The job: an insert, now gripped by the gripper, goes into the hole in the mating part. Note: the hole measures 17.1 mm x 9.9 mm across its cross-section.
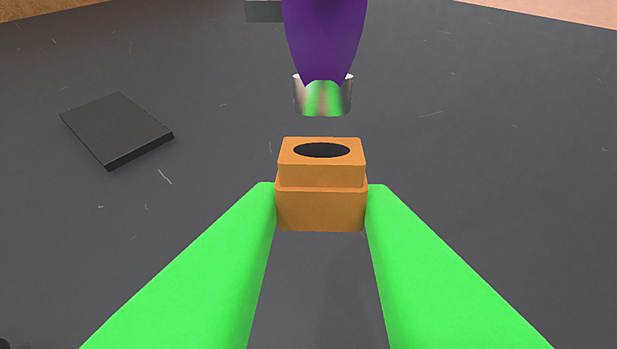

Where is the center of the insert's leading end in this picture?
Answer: (322, 111)
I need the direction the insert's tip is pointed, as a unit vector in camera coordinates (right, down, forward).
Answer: [0.01, 0.84, 0.54]
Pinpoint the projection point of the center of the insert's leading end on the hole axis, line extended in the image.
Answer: (322, 111)
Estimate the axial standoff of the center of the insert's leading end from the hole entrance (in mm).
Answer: 12.0 mm
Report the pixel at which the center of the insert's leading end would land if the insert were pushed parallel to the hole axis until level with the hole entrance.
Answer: (321, 149)
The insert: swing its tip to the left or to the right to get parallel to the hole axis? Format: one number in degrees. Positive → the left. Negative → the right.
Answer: 0.0
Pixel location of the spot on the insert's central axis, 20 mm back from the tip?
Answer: (323, 32)
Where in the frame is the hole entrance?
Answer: (321, 149)
